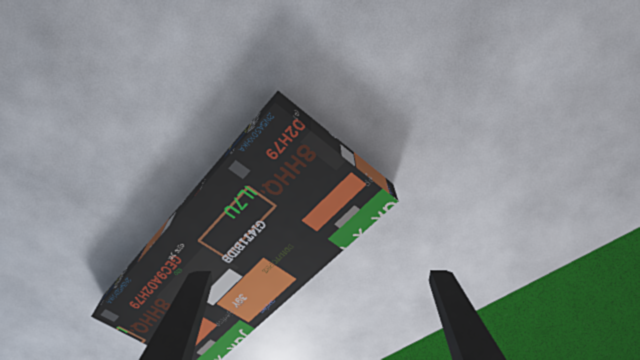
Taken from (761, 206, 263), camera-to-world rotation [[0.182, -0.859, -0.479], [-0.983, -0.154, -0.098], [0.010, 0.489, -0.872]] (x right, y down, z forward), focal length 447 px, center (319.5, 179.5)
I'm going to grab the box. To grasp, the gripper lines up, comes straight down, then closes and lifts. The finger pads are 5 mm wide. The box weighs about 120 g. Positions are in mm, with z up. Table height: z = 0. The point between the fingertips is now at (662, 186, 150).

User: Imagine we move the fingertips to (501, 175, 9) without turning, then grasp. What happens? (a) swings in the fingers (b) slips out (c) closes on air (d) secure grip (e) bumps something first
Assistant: e

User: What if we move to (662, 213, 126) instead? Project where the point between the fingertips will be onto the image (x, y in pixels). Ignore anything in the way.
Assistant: (250, 223)

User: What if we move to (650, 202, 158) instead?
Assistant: (266, 315)

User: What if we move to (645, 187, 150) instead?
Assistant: (309, 312)

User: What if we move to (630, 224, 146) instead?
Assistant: (203, 321)
